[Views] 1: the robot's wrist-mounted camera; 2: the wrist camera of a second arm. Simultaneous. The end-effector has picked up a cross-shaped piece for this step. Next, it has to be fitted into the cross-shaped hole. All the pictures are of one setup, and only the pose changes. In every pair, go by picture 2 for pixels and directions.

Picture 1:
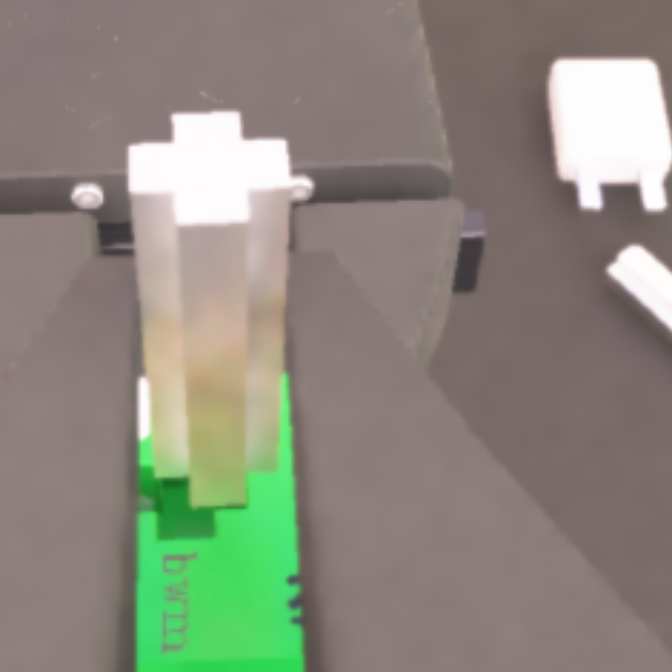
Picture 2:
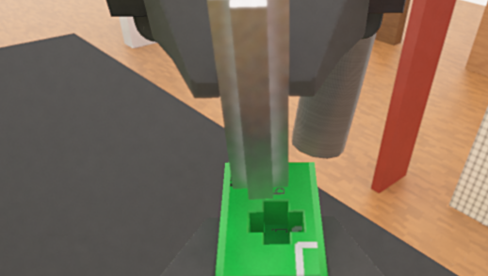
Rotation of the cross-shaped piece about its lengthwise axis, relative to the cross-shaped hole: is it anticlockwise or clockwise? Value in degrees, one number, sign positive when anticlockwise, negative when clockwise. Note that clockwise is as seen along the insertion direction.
1
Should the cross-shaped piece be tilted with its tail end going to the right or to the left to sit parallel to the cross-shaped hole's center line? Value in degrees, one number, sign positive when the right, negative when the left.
1
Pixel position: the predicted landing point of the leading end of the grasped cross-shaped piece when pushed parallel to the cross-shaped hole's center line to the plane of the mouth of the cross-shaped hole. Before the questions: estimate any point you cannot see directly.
[261, 209]

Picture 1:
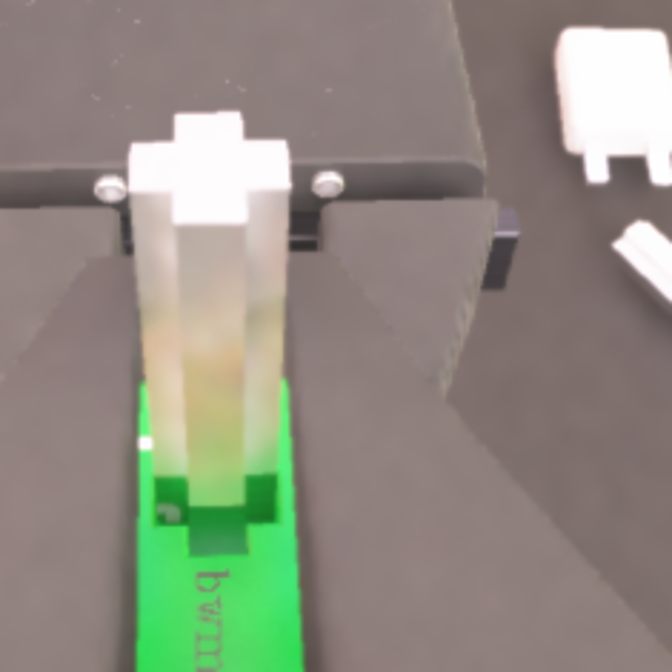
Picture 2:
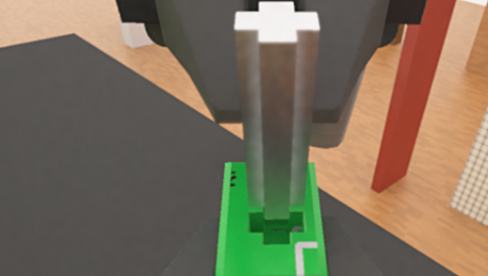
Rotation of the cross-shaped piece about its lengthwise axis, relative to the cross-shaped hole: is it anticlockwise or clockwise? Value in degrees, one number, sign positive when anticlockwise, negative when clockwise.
0
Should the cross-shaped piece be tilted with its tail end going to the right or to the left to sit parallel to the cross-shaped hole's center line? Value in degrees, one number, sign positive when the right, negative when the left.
0
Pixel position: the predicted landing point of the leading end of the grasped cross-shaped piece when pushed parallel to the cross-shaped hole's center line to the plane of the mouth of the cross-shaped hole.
[276, 221]
